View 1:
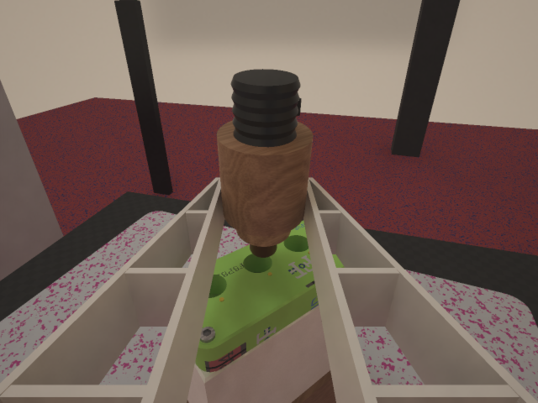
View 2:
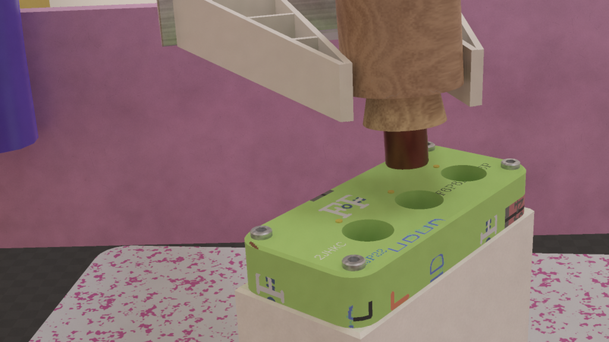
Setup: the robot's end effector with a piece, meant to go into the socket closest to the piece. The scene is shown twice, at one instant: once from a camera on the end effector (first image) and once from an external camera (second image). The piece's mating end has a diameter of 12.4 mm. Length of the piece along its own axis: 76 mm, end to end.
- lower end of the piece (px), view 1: (263, 248)
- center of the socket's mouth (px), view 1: (257, 262)
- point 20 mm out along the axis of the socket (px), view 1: (257, 228)
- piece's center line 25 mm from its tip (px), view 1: (263, 204)
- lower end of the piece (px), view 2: (407, 163)
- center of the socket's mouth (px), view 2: (419, 199)
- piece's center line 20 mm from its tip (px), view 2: (403, 95)
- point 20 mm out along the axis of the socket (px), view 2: (419, 134)
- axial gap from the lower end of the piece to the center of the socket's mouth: 10.7 mm
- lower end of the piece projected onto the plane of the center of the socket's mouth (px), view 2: (407, 197)
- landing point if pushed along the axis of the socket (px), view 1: (263, 265)
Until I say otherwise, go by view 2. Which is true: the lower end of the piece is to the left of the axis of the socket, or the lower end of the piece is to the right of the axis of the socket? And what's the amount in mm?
3.4 mm left
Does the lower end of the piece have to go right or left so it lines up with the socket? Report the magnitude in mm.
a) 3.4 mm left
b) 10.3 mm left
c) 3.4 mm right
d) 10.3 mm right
c
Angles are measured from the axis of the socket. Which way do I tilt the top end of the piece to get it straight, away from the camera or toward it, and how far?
Toward the camera, 5 degrees
